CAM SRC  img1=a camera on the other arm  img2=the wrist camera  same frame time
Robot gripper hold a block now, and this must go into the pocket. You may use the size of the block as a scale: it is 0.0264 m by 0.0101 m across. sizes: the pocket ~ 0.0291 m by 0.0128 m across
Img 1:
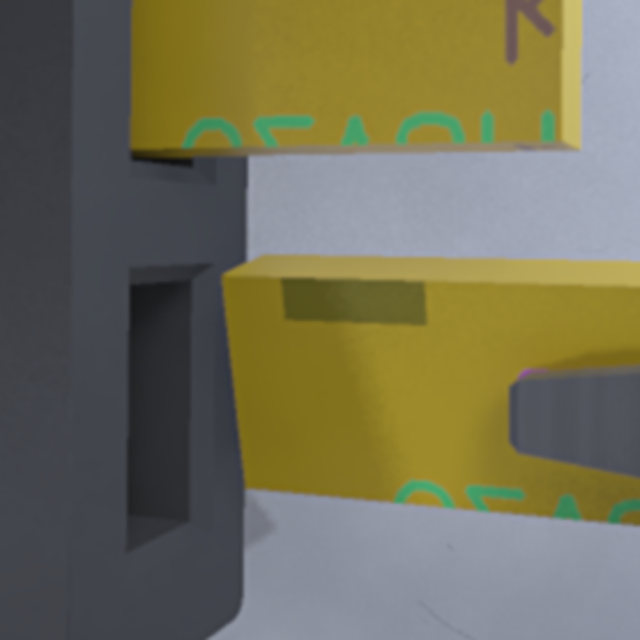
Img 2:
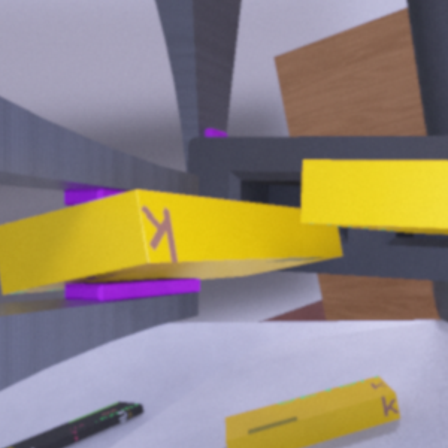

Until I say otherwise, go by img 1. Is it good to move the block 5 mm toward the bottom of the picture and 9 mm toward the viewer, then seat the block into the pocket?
Not yet. Roll the block 13° clockwise, as seen from its rear end. Then make that move, and push it straight in.
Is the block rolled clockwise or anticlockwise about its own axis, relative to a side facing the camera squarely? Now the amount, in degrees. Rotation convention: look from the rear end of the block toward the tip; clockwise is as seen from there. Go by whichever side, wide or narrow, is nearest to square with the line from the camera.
Anticlockwise, 22°
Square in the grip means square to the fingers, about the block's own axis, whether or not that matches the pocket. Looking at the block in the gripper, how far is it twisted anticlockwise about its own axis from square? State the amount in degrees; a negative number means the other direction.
11
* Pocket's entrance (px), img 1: [174, 411]
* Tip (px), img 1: [254, 369]
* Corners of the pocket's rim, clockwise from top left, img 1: [140, 285], [206, 280], [203, 523], [137, 557]
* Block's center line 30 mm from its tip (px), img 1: [492, 382]
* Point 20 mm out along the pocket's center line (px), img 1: [335, 422]
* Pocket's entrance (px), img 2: [286, 206]
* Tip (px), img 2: [288, 245]
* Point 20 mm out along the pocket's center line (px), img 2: [238, 199]
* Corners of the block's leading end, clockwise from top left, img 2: [237, 234], [335, 212], [342, 256], [244, 275]
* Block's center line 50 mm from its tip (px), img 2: [123, 244]
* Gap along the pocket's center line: 5 mm
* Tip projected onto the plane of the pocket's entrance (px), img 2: [299, 245]
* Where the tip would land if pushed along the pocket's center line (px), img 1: [219, 367]
